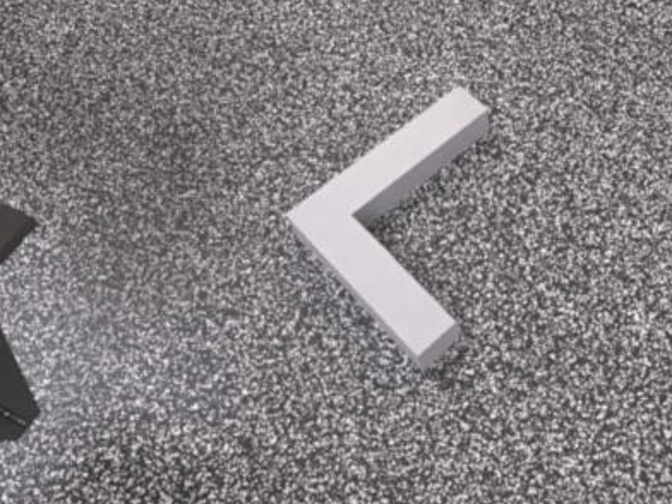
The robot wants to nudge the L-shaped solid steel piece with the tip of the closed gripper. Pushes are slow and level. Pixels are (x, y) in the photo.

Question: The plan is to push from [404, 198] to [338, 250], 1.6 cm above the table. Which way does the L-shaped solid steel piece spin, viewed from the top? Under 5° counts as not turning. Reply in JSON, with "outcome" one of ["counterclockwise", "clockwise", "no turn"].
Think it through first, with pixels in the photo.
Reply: In the photo, it goes mostly left.
The center of mass is at [390, 216]. Projected to the push's height, it's at [389, 210].
The push's line passes through the center of mass.
Pushing left, through the center of mass, slides it with almost no turn.
Answer: {"outcome": "no turn"}
